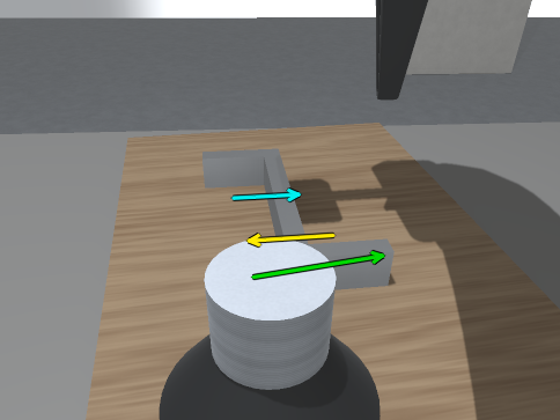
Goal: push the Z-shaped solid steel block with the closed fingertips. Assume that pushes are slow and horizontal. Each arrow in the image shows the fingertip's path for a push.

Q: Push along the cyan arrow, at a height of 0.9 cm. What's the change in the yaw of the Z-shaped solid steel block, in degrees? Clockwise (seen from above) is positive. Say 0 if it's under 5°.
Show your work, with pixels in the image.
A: The push goes from [233, 198] to [298, 194].
In the image, it goes mostly right.
The center of mass is at [282, 209]. Projected to the push's height, it's at [282, 214].
The push's line passes above the center of mass.
Pushing right, above the center of mass, turns it clockwise.
Answer: 17
